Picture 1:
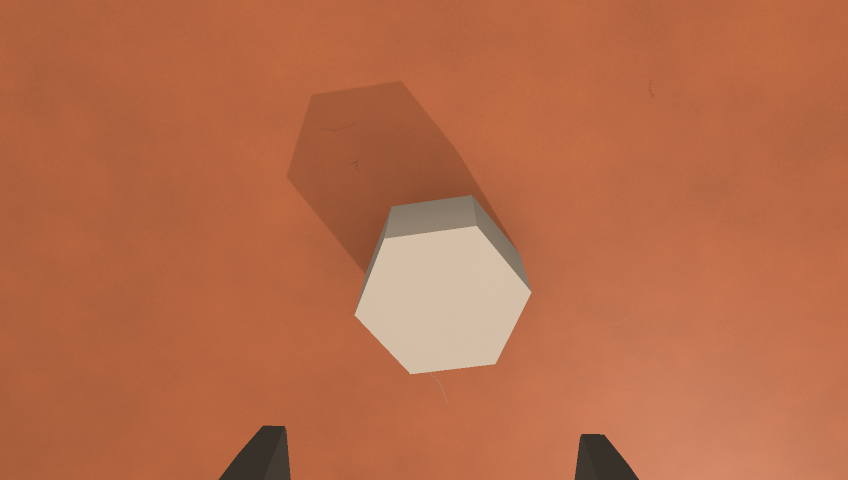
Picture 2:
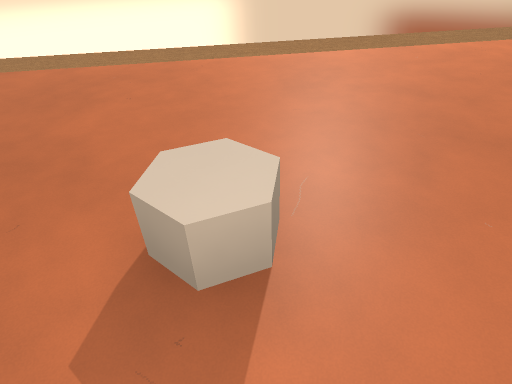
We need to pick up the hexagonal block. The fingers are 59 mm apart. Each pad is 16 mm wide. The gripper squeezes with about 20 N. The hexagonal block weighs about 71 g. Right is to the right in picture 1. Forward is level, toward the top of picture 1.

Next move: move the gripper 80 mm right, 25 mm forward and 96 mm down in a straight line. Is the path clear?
Yes
